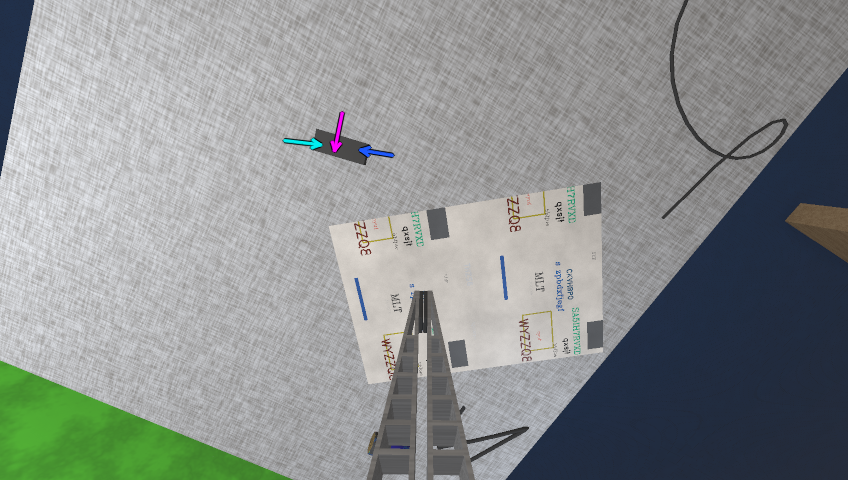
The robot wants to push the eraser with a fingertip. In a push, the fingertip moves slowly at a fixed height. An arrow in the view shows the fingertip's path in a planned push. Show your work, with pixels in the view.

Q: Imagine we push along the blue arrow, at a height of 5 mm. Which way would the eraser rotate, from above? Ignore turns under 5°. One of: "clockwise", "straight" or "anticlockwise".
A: Center of mass: (341, 147)
Path: (392, 155) to (360, 150)
The line of the push goes through the center of mass.
That leaves almost no lever to turn it.
Answer: straight
